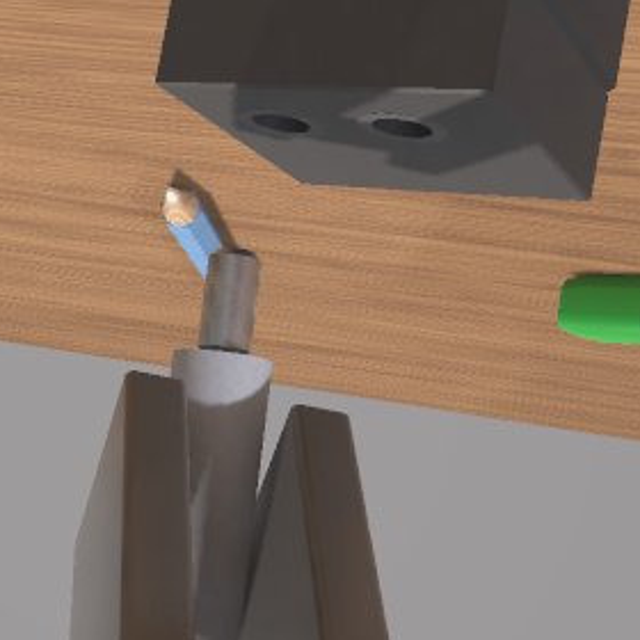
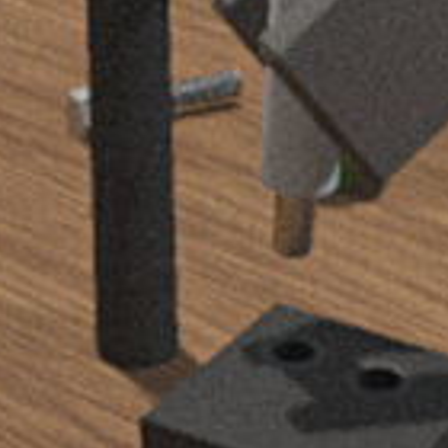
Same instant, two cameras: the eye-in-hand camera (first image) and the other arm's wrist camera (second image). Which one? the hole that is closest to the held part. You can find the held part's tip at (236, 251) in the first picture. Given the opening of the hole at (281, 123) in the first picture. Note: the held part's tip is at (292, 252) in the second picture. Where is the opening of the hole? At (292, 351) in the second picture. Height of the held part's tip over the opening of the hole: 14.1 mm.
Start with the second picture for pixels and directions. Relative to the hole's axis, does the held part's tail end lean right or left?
right
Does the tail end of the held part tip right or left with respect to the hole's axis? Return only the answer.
right
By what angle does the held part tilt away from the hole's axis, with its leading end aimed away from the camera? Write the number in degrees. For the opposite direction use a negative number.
3
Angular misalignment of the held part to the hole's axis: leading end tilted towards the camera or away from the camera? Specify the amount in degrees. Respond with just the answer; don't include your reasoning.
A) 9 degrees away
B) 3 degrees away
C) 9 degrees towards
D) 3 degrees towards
B
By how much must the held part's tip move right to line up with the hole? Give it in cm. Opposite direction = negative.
0.1
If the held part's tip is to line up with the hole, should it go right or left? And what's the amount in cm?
right, 0.1 cm
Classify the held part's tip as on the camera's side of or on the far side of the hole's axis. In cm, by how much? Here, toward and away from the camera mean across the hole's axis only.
far side, 0.2 cm
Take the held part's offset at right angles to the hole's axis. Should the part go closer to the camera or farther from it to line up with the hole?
Closer
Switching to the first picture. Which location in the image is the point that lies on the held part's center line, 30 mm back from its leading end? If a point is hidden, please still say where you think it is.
(199, 543)
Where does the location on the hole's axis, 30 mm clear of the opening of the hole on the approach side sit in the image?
(228, 407)
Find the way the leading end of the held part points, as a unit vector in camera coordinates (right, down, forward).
[0.13, -0.99, 0.09]
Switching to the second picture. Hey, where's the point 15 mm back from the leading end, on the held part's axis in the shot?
(300, 150)
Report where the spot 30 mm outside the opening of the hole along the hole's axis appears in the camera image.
(300, 148)
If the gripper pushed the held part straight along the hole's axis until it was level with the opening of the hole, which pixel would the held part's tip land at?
(288, 343)
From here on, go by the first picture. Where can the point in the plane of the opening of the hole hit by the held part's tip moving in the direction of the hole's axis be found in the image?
(261, 117)
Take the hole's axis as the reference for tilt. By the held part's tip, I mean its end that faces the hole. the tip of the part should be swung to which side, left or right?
right
